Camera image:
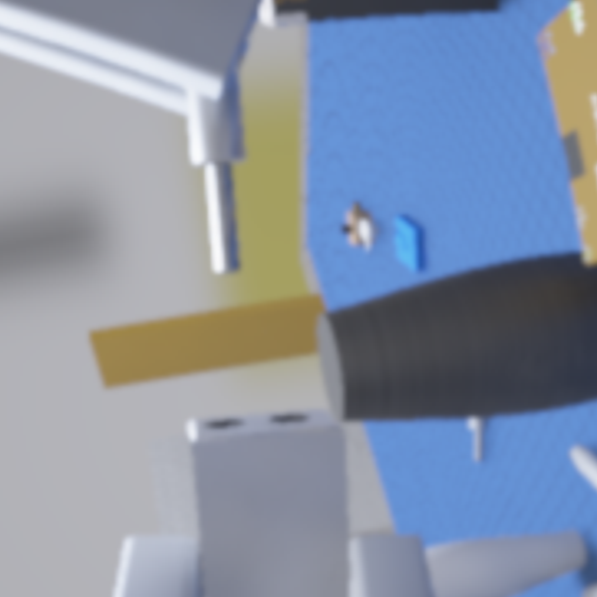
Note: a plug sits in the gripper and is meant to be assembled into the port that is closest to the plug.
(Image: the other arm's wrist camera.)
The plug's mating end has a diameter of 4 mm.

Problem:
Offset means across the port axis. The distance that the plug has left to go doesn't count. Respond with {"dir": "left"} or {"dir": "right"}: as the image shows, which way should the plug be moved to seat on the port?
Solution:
{"dir": "left"}
